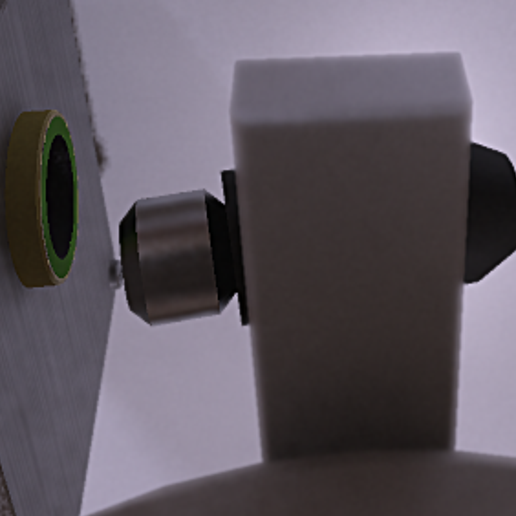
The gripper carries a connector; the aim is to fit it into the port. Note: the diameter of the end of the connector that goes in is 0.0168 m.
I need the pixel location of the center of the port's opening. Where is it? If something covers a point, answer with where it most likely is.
(60, 196)
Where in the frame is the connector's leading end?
(125, 265)
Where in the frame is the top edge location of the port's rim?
(59, 134)
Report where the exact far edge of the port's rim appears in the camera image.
(74, 197)
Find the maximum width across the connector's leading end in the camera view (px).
89 px
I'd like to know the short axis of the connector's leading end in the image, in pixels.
8 px
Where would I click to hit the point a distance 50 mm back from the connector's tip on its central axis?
(484, 203)
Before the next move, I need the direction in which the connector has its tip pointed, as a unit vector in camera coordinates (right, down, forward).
[-0.97, 0.13, -0.18]
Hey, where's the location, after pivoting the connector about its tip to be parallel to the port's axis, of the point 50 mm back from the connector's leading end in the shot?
(494, 235)
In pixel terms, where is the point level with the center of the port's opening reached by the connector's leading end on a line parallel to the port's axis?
(53, 271)
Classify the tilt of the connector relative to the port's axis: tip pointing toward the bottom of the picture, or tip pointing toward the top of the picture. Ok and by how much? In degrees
down, 5 degrees
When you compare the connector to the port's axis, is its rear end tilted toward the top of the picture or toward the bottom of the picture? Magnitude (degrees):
up, 5 degrees
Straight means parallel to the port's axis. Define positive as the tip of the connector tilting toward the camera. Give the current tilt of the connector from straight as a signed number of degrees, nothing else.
4
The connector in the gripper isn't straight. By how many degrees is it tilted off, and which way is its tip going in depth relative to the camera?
4°, tip toward the camera
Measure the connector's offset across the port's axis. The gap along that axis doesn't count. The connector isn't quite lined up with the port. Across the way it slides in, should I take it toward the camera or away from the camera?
away
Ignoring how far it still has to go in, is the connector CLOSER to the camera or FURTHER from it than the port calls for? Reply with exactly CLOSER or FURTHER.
CLOSER
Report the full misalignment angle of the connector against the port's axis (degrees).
7 degrees
